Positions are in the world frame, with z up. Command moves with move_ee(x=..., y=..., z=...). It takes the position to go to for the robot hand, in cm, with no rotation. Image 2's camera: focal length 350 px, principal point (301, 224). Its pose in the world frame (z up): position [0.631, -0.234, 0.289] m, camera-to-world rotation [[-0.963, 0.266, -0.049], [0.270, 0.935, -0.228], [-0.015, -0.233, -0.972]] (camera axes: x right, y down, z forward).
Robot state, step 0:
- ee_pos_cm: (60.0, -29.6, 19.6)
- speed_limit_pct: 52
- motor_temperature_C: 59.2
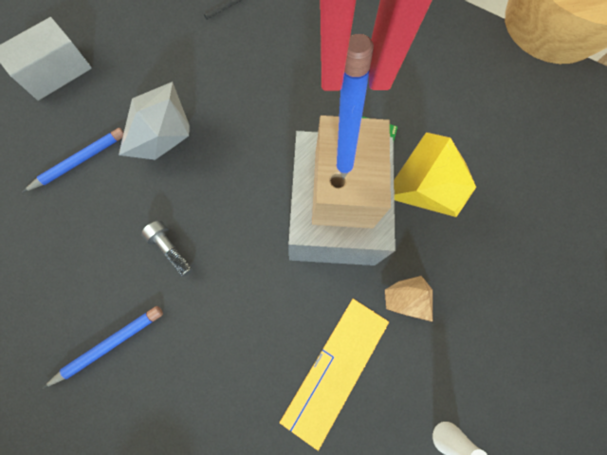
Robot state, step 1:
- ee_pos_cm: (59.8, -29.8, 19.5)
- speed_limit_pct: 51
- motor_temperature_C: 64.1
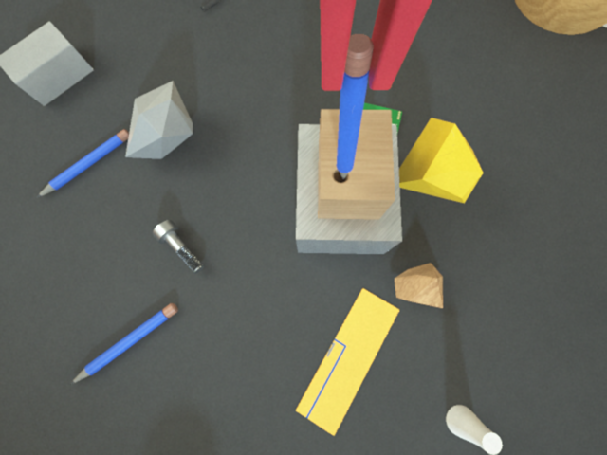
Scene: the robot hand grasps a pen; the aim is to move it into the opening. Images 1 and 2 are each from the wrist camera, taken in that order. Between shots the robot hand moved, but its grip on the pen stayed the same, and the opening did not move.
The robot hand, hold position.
move_ee(x=59.8, y=-29.8, z=19.5)

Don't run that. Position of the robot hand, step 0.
(60.0, -29.6, 19.6)

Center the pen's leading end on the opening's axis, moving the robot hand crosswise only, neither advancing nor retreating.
move_ee(x=59.7, y=-30.3, z=19.5)
